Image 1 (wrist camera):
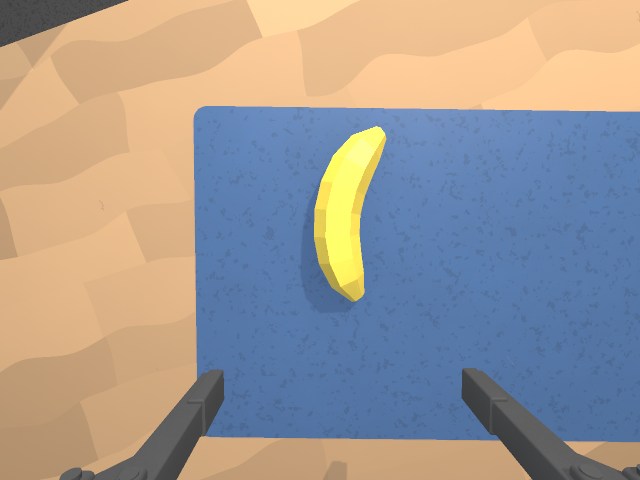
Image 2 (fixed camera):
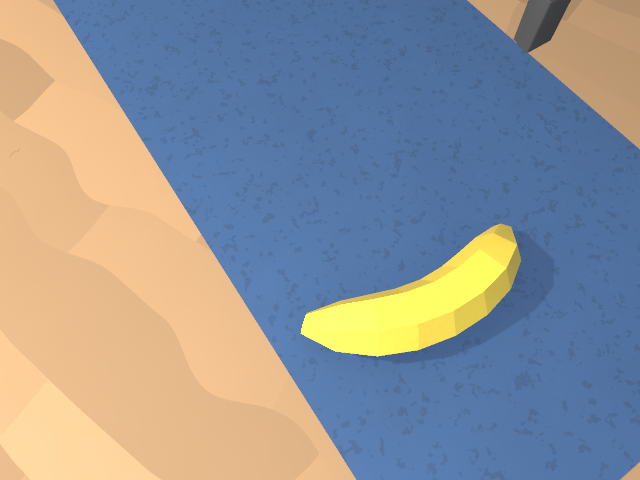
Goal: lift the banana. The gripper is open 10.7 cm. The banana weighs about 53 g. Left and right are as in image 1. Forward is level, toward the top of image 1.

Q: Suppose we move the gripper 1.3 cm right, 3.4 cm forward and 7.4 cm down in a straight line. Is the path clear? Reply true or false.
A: true
